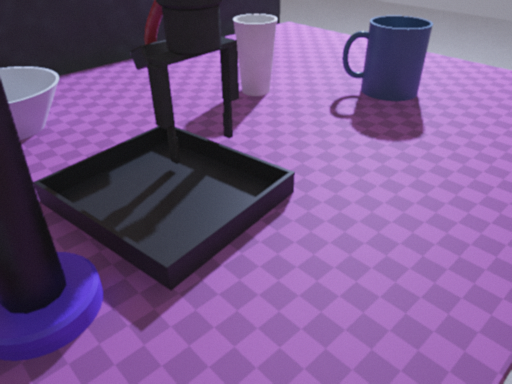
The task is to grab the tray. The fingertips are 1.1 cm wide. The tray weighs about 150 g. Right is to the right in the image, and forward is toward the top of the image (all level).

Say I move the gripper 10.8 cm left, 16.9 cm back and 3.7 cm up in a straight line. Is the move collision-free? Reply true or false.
false
